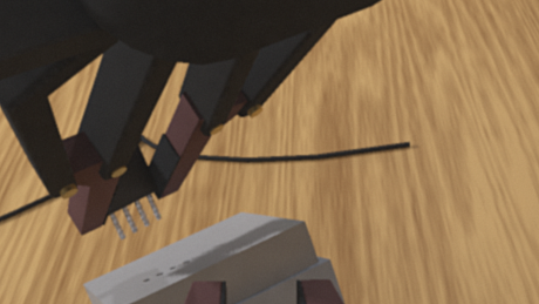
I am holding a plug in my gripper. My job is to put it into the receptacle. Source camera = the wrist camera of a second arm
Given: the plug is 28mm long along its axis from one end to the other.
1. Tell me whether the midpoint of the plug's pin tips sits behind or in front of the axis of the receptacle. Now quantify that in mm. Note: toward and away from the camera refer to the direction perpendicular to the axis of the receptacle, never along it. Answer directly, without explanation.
6.4 mm behind
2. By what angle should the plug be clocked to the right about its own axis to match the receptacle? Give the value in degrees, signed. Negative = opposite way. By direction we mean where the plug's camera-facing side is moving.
-11
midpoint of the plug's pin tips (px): (141, 228)
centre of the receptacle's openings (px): (167, 270)
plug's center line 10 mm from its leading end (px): (129, 202)
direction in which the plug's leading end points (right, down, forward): [0.38, 0.88, 0.30]
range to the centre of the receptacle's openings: 23.5 cm
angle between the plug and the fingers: 65°
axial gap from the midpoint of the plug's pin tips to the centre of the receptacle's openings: 15.7 mm
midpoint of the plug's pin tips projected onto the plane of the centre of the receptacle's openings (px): (158, 269)
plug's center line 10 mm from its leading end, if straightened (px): (130, 201)
